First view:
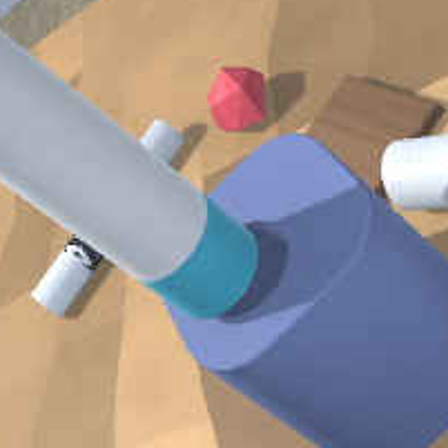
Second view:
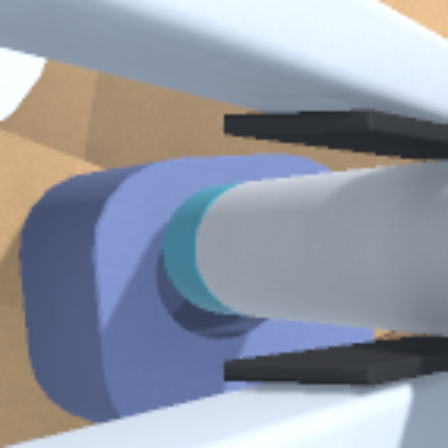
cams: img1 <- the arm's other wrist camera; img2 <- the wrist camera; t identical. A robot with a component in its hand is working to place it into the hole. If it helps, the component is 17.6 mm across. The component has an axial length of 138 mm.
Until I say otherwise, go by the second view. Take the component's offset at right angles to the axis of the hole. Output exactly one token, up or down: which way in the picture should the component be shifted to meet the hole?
down

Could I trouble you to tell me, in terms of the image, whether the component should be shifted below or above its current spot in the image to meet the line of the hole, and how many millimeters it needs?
Below, 3.5 mm
